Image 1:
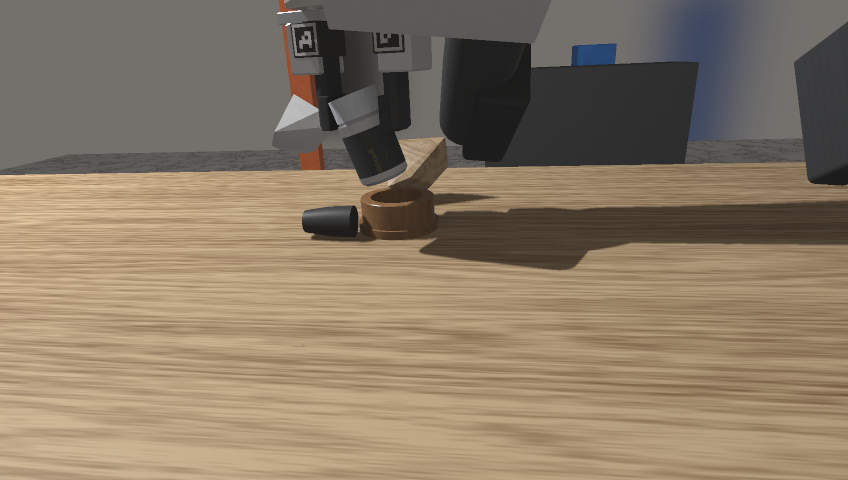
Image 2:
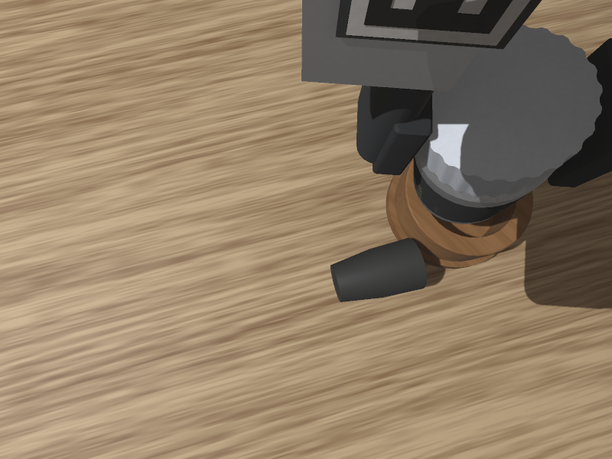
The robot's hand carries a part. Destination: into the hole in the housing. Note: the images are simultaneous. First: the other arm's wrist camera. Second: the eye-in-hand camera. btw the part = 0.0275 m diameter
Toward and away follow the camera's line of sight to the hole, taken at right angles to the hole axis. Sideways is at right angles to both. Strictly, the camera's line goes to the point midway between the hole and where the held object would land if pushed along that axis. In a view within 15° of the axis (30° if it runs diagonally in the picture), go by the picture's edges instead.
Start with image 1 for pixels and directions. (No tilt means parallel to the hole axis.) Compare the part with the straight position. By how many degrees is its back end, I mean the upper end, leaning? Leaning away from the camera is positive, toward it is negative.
+3°
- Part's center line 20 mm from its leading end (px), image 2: [474, 156]
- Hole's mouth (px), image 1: [397, 195]
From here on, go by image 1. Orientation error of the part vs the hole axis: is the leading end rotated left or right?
Right
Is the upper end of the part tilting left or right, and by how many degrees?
Left, 18 degrees
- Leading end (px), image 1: [386, 177]
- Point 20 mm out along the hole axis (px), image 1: [394, 159]
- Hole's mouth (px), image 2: [469, 191]
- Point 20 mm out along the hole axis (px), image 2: [506, 166]
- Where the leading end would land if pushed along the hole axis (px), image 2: [449, 189]
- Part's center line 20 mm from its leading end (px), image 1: [371, 143]
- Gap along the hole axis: 10 mm
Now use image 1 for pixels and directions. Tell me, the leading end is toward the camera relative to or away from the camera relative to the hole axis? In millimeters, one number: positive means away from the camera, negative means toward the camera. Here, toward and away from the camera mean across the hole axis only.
4
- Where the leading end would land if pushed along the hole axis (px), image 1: [387, 194]
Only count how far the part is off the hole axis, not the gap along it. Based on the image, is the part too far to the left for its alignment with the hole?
Yes
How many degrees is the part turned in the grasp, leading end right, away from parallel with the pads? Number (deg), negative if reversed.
17
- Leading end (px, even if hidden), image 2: [462, 177]
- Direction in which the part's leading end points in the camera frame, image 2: [0.28, 0.12, 0.95]
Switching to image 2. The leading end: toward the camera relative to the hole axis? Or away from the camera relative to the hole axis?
Toward
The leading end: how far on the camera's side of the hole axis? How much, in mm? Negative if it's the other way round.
5
